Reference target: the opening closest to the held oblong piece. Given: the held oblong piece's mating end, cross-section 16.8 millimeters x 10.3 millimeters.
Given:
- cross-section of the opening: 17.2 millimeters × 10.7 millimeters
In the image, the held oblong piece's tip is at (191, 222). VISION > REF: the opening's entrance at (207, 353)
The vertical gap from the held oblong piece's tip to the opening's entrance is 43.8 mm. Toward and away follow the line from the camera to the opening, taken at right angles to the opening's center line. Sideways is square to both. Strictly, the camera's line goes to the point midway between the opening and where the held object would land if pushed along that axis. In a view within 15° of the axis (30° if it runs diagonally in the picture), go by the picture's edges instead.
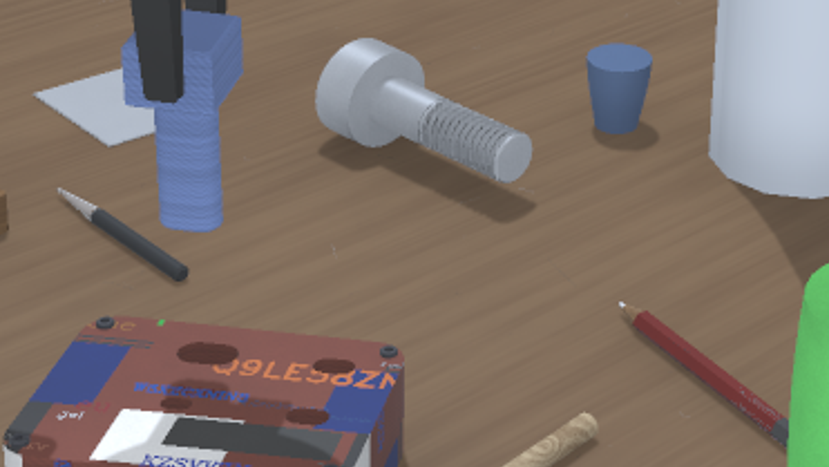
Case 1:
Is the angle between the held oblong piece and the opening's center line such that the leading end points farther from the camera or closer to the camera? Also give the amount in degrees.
3 deg farther
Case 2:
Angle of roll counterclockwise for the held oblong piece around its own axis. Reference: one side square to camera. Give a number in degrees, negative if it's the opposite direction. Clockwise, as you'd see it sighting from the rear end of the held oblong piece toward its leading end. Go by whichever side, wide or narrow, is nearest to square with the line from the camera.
-21
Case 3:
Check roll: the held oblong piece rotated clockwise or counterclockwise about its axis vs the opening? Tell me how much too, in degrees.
0 deg
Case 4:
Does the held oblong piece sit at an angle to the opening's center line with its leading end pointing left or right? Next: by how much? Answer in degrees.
1 deg right
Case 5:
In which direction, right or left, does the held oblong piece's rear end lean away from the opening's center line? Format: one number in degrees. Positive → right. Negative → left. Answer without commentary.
-1
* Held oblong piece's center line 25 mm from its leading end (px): (188, 147)
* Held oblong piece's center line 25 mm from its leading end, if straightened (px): (189, 144)
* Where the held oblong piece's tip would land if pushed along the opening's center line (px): (196, 352)
